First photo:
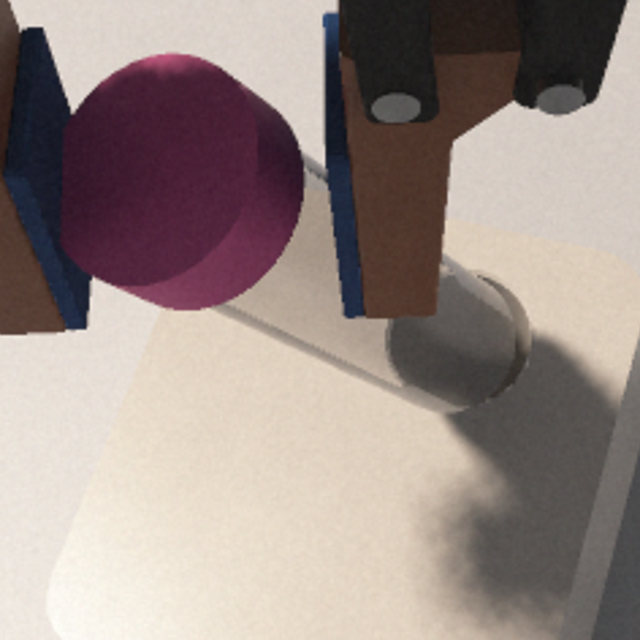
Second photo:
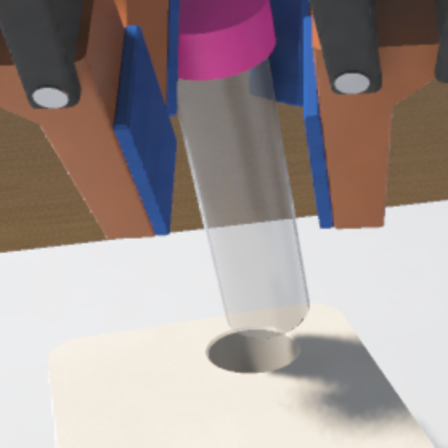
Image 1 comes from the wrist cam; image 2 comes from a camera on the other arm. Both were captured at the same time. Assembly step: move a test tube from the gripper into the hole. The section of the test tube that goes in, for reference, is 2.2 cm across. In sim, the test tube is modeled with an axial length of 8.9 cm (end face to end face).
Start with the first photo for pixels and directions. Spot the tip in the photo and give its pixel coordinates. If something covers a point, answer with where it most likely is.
(451, 344)
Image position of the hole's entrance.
(459, 337)
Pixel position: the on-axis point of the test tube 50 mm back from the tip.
(309, 261)
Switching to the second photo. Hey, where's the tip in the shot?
(268, 310)
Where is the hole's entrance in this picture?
(253, 348)
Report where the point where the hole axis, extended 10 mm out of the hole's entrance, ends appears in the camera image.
(252, 315)
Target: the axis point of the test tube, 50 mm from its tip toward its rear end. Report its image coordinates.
(236, 152)
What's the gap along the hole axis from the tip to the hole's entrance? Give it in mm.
14 mm
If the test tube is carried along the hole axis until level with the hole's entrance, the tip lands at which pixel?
(269, 359)
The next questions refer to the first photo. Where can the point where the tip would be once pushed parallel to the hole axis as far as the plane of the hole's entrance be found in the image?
(462, 378)
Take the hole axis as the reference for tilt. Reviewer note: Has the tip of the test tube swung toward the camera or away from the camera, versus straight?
The tip has swung 5° away from the camera.
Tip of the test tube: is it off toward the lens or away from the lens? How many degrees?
Away from the lens, 5°
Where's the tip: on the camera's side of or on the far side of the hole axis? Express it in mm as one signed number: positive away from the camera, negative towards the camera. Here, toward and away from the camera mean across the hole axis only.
-7
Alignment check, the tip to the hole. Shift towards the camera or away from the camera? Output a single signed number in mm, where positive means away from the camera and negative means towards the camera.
7
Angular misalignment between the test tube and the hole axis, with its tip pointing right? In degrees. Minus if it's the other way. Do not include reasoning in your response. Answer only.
16
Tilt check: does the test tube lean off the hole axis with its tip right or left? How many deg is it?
right, 16°
